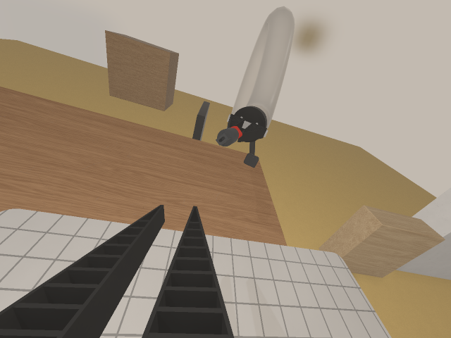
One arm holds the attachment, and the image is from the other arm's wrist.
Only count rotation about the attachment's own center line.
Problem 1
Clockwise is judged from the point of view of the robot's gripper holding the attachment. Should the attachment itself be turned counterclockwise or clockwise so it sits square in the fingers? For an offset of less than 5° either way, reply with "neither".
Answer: Clockwise
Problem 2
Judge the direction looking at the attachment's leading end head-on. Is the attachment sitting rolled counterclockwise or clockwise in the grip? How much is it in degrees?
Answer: Clockwise, 31°
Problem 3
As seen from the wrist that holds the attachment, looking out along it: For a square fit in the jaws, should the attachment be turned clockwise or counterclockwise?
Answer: Clockwise
